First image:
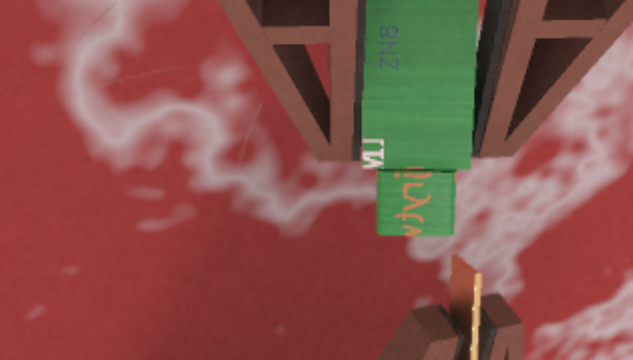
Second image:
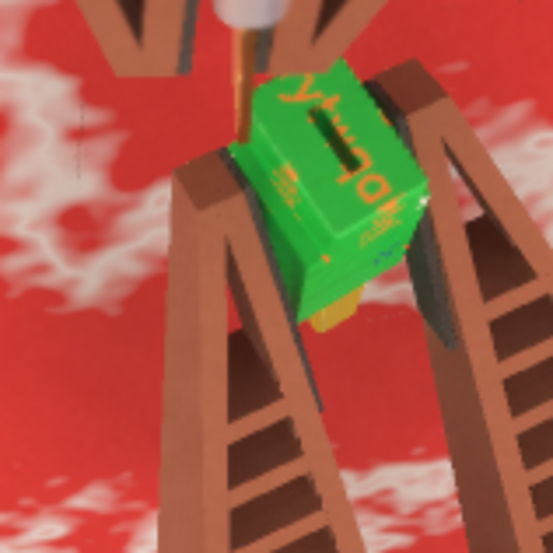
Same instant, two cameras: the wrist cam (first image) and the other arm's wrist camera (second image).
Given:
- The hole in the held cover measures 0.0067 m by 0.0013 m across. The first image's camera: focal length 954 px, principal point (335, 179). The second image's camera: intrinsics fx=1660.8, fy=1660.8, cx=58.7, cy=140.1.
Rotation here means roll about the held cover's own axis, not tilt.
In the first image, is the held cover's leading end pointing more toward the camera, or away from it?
away
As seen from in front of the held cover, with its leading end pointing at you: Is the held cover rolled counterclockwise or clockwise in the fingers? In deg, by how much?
counterclockwise, 6°
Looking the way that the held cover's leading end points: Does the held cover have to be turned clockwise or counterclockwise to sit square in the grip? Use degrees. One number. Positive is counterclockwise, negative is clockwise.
6
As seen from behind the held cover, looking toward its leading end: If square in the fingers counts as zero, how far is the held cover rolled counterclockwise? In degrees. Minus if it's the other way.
-6
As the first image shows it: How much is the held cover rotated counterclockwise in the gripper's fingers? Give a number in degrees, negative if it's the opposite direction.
-6
